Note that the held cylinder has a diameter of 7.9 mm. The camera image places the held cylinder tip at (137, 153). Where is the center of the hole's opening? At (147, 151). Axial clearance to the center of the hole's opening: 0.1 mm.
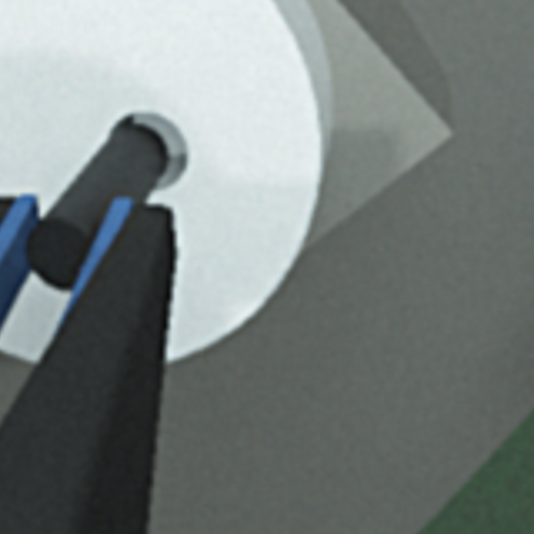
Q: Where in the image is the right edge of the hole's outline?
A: (188, 153)

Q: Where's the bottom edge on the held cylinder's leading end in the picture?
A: (139, 184)

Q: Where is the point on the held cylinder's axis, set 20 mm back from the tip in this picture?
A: (92, 216)

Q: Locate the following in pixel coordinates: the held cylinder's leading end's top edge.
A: (135, 121)

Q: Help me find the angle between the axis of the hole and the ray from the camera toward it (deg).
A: 23

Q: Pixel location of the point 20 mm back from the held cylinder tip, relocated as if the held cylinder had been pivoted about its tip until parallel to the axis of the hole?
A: (92, 216)

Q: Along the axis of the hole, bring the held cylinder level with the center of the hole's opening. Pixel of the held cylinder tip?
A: (138, 153)
